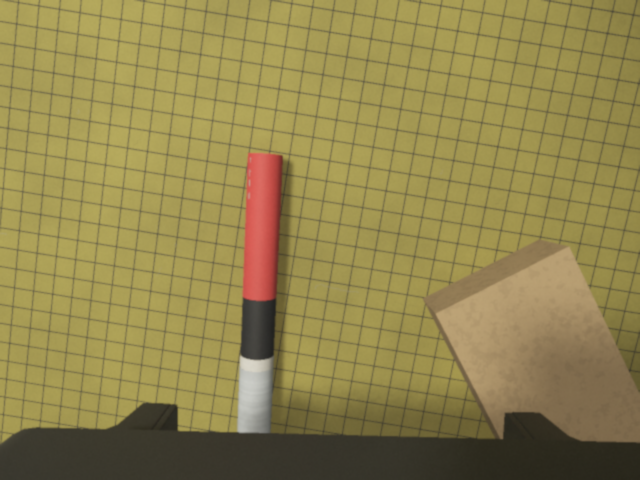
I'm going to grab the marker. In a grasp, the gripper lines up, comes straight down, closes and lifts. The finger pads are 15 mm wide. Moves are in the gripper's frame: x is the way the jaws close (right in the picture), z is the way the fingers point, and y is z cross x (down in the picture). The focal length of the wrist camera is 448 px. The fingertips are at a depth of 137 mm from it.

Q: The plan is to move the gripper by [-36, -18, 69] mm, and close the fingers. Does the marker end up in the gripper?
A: No

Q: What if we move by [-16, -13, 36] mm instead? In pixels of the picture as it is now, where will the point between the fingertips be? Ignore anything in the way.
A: [296, 346]
